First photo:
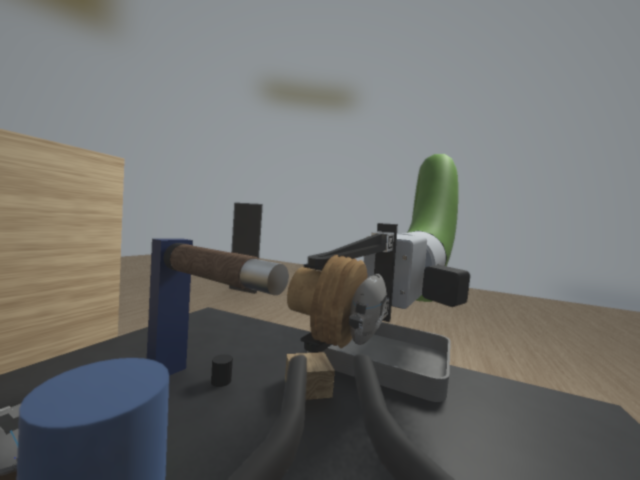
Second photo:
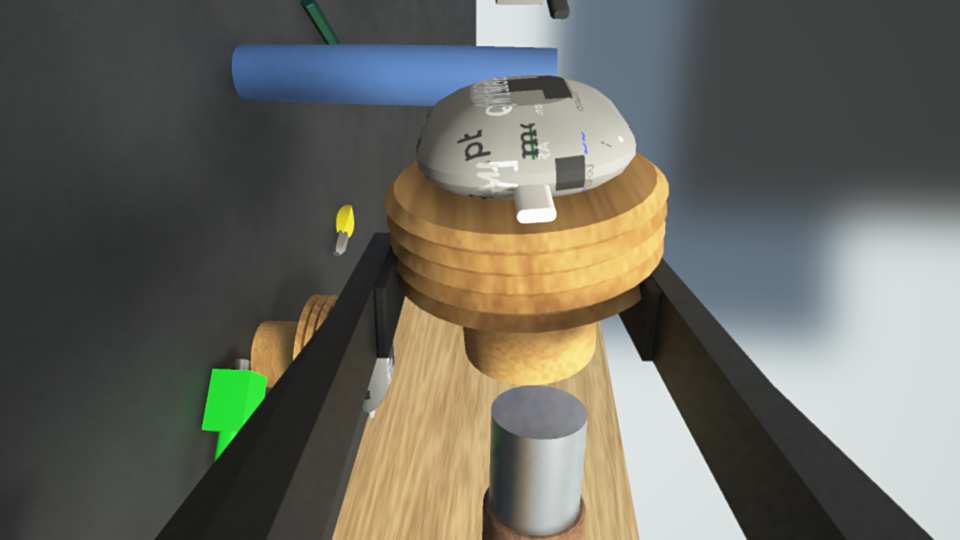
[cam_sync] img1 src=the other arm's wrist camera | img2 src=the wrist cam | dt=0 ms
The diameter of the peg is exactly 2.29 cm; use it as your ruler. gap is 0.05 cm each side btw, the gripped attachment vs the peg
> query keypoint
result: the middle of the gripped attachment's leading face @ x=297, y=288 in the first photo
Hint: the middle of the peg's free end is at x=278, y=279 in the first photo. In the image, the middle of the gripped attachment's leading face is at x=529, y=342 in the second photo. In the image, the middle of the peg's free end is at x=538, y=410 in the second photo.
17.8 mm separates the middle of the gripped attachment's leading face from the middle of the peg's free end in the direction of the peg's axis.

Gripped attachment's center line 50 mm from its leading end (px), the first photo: x=370, y=307
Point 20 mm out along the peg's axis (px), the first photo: x=300, y=284
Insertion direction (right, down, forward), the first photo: [-0.83, -0.10, 0.54]
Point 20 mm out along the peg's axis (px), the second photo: x=543, y=335
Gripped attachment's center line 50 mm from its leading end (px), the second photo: x=521, y=129
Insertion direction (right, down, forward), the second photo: [-0.01, 0.94, 0.35]
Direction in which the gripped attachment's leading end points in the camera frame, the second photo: [0.07, 0.86, 0.50]
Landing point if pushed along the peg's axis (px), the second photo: x=526, y=409
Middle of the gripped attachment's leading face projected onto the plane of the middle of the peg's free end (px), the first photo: x=278, y=283
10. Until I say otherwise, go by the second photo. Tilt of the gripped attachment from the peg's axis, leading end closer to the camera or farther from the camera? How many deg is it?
Farther, 10 degrees
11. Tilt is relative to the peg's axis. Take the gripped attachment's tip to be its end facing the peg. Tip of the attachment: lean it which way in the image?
Left
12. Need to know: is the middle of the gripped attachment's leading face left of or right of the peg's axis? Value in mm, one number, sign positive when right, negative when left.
-3
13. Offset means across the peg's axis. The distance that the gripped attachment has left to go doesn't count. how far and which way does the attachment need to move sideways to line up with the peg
3 mm right
